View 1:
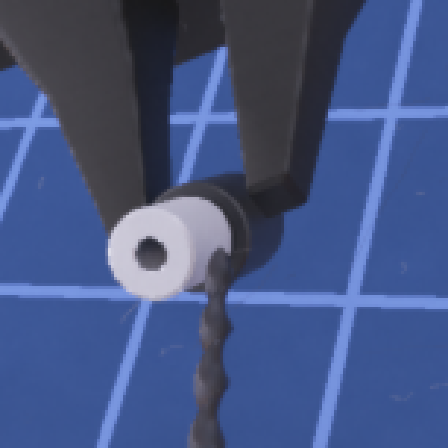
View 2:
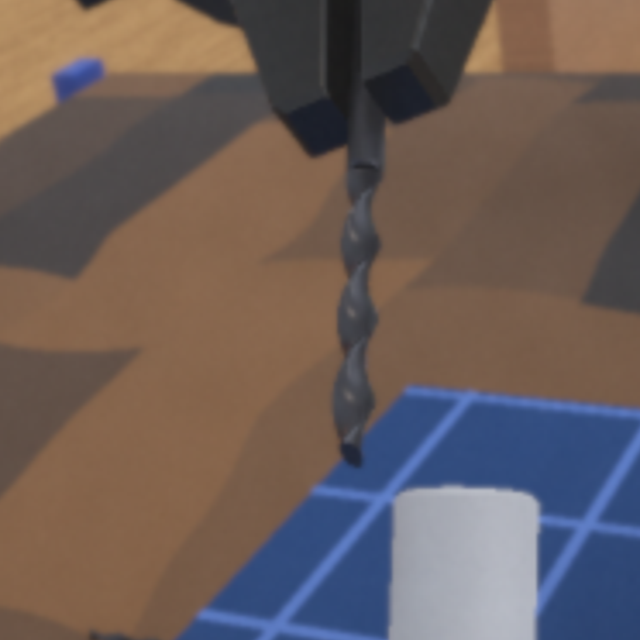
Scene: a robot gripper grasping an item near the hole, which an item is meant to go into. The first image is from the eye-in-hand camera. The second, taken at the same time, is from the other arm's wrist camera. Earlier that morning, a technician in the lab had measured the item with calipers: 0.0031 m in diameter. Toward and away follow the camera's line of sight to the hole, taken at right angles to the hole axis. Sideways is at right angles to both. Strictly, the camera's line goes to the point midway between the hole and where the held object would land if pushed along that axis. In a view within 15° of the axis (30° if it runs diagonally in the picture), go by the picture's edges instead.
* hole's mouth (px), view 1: (150, 254)
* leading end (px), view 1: (222, 259)
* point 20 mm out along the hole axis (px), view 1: (64, 286)
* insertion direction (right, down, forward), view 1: [0.24, -0.10, 0.96]
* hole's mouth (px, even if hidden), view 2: (466, 495)
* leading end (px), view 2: (351, 454)
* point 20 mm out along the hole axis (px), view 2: (476, 198)
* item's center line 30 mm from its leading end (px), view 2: (365, 153)
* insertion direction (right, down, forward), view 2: [-0.02, 0.98, -0.17]
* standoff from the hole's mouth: 2.9 mm
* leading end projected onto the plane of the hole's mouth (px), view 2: (349, 498)
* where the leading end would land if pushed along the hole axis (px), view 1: (231, 255)

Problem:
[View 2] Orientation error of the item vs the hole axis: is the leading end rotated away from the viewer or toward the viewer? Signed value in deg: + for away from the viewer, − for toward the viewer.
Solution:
-29.4

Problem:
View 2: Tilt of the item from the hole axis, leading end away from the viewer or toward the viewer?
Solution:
toward

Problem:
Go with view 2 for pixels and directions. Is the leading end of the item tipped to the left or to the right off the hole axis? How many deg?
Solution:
right, 0.9°

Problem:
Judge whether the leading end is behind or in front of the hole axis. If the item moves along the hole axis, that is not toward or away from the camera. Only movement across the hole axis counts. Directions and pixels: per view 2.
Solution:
behind

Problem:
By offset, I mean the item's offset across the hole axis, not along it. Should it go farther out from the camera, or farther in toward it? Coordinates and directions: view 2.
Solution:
Farther in toward the camera, 3.6 mm.

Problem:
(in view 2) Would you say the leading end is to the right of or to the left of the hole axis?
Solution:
left

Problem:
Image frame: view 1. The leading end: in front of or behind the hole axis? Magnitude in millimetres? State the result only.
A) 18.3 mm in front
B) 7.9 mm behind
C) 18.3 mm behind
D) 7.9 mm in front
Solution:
D

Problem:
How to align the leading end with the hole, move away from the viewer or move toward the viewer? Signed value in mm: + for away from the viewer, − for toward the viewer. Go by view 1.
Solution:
7.9
